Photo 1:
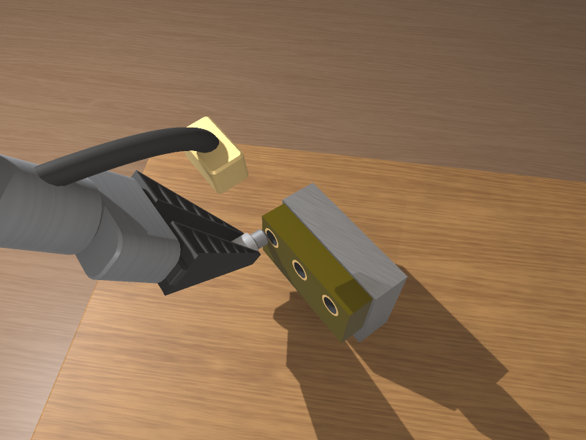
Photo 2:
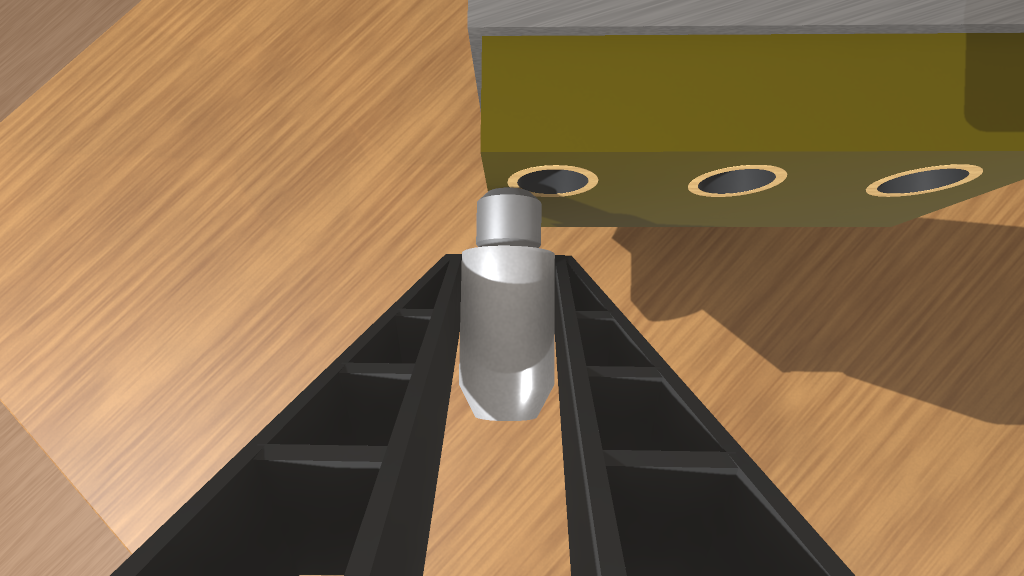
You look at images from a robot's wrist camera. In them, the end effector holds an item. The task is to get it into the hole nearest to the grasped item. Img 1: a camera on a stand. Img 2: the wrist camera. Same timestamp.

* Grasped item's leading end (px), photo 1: (265, 235)
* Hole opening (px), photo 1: (271, 238)
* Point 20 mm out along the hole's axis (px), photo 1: (252, 249)
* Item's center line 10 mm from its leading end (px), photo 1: (255, 241)
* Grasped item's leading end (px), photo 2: (509, 194)
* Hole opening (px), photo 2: (552, 182)
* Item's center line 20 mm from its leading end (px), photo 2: (508, 280)
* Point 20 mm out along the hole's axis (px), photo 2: (553, 273)
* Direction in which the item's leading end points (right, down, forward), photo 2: [0.01, -0.99, 0.11]
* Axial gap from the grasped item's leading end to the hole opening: 0.3 mm
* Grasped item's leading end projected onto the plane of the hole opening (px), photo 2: (509, 192)
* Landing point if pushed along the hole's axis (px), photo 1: (265, 235)
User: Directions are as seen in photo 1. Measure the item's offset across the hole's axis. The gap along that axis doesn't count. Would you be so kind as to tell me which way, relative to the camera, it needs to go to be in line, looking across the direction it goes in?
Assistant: Toward the camera
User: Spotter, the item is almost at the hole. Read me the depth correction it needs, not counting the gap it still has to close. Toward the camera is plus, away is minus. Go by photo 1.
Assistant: +10.7 mm
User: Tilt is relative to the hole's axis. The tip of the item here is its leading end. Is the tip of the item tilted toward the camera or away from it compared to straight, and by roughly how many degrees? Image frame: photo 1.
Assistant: Toward the camera, 2°
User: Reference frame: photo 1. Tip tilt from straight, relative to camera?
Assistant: 2° toward the camera.
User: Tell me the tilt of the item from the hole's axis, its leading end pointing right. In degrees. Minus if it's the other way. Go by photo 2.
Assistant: 1
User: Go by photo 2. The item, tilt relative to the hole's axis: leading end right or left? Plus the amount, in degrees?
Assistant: Right, 1°
